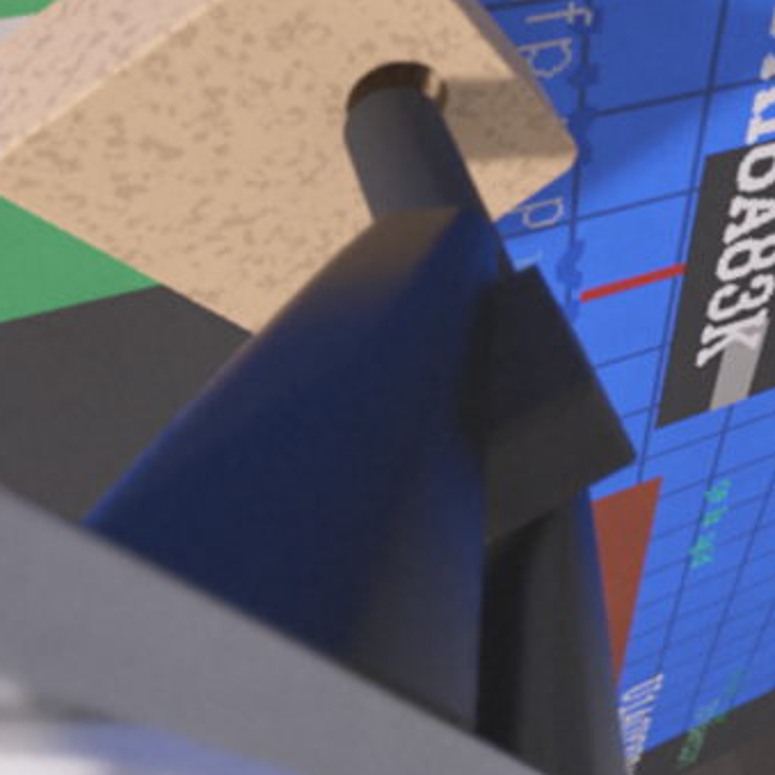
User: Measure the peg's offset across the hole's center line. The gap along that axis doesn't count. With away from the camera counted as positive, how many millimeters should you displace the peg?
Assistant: -2 mm
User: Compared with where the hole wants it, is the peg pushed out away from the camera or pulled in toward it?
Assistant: Pushed out
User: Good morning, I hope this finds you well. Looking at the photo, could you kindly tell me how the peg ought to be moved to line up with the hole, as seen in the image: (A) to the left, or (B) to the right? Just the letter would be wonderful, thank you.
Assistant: B
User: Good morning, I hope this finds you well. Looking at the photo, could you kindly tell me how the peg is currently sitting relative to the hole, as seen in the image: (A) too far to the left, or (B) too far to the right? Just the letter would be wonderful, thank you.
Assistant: A
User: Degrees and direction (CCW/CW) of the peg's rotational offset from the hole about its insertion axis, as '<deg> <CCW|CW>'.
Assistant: 11.6 CW
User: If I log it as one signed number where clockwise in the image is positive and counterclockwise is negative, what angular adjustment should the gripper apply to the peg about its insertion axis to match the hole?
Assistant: -11.6°
